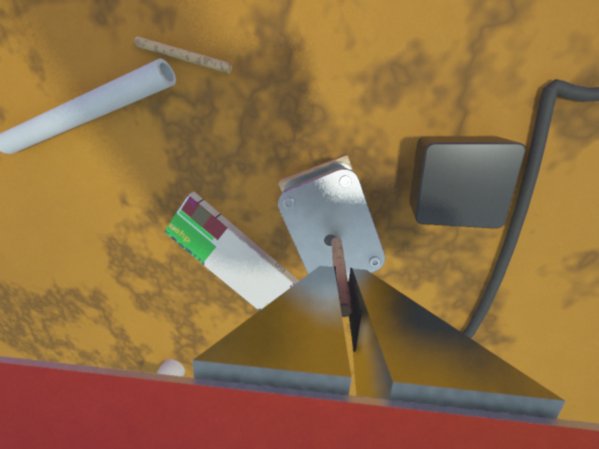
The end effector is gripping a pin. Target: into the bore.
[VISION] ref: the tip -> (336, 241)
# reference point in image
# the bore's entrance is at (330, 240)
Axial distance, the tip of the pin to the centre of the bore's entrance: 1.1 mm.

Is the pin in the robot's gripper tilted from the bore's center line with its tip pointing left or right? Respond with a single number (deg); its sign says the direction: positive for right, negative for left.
2

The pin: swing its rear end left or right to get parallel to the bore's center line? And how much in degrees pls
right, 2°

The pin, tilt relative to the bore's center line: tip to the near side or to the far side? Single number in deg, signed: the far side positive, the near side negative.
1
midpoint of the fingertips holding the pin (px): (341, 282)
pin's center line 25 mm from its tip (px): (339, 267)
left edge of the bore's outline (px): (324, 241)
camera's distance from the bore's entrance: 13.0 cm
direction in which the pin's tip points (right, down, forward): [0.08, -0.32, 0.94]
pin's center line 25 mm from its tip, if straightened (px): (341, 267)
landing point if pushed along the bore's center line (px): (336, 240)
